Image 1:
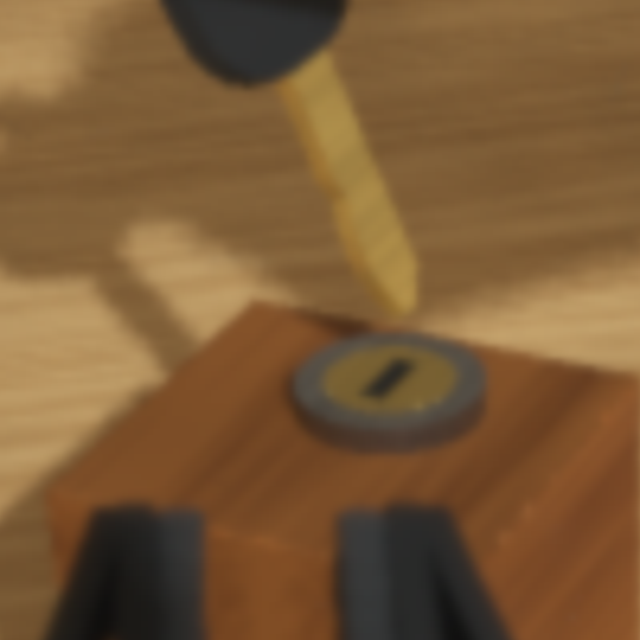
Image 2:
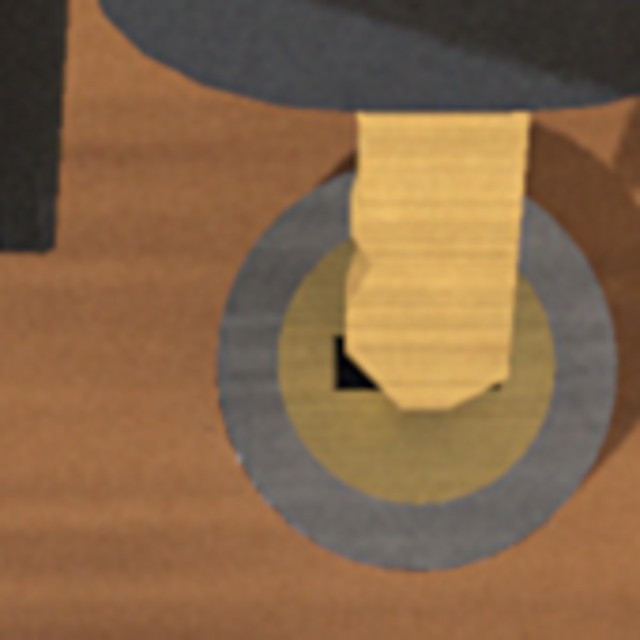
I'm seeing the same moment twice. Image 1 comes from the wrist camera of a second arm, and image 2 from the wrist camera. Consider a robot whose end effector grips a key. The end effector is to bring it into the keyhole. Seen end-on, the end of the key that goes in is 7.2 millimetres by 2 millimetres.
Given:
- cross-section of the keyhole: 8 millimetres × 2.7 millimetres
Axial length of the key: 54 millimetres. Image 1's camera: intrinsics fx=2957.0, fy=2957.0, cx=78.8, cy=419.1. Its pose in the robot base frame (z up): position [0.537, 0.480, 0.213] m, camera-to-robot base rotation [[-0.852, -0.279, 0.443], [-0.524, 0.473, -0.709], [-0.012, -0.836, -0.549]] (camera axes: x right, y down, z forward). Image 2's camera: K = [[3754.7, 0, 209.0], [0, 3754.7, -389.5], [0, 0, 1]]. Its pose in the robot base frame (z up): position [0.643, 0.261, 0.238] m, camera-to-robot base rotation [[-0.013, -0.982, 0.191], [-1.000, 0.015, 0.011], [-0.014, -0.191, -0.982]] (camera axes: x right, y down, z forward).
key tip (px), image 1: (403, 311)
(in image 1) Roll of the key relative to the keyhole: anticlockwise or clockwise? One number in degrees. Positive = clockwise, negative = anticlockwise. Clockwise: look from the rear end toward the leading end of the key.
1
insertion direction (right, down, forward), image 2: [0.01, 0.29, 0.96]
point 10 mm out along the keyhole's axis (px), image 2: (424, 340)
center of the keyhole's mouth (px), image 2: (416, 362)
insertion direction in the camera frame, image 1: [0.10, 0.86, 0.50]
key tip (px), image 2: (424, 388)
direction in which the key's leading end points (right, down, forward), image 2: [0.02, 0.62, 0.78]
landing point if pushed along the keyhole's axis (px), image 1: (407, 383)
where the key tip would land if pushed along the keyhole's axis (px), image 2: (417, 404)
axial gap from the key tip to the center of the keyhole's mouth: 8.1 mm
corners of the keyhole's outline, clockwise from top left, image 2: (332, 334), (498, 332), (500, 389), (333, 391)
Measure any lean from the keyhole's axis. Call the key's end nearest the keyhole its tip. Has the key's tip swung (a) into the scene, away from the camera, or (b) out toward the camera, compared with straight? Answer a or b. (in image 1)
b
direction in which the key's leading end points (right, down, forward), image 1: [0.41, 0.87, 0.29]
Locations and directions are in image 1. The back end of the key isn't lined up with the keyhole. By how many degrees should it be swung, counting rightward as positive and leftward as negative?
+19°
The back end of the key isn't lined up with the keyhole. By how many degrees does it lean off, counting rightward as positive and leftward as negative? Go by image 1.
-19°
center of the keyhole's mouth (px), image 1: (389, 379)
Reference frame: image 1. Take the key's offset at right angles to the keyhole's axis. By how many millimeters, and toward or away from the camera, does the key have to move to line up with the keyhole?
0.9 mm away from the camera.
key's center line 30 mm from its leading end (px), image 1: (285, 32)
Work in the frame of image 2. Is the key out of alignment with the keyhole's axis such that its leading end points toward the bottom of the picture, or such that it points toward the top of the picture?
down
